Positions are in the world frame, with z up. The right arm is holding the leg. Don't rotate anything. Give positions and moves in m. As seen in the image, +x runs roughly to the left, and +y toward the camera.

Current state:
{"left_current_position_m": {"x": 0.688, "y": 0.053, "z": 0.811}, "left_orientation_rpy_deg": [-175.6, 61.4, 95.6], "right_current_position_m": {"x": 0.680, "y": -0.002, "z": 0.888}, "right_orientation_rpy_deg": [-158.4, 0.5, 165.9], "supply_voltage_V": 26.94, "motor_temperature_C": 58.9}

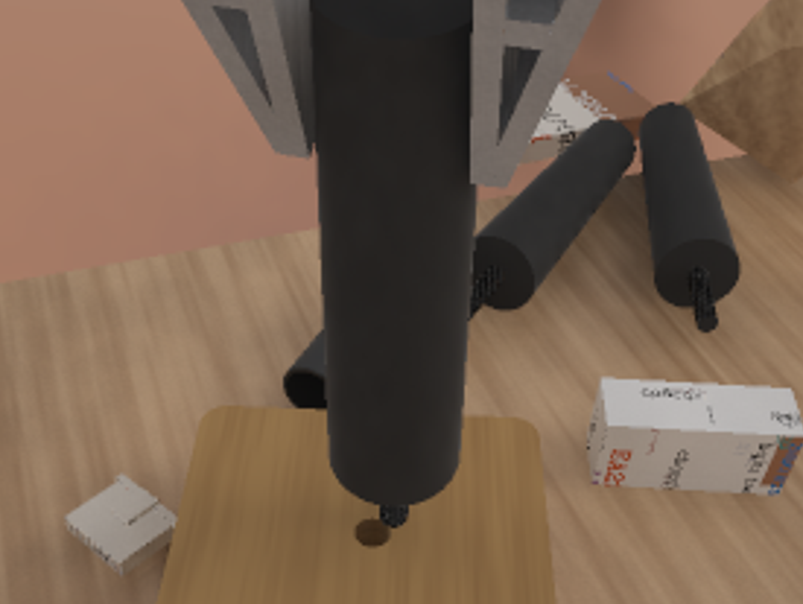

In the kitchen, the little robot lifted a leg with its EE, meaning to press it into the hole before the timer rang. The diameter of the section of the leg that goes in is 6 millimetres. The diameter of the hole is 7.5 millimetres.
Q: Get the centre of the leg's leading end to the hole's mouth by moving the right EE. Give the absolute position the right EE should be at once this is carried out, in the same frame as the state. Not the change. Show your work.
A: Now at {"x": 0.680, "y": -0.002, "z": 0.888}
Move by {"x": 0.004, "y": 0.004, "z": -0.001}
x: 0.680 + 0.004 = 0.684
y: -0.002 + 0.004 = 0.002
z: 0.888 - 0.001 = 0.887
=> {"x": 0.684, "y": 0.002, "z": 0.887}
